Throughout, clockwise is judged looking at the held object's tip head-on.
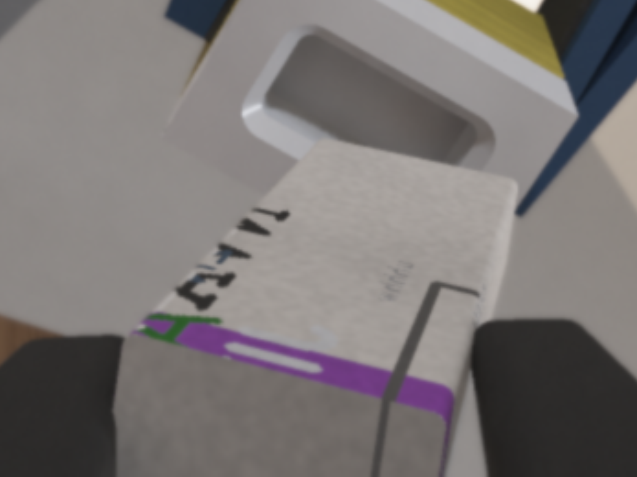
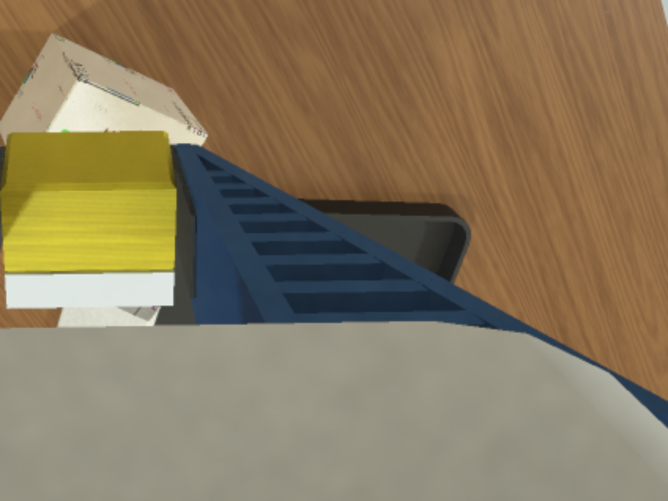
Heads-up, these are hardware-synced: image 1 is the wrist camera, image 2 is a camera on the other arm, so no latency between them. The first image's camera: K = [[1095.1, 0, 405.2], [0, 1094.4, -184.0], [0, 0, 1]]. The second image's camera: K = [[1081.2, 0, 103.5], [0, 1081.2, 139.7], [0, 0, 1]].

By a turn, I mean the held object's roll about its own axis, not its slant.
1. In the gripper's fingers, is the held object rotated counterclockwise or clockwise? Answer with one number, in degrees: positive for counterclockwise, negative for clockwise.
10
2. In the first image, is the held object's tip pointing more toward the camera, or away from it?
Away
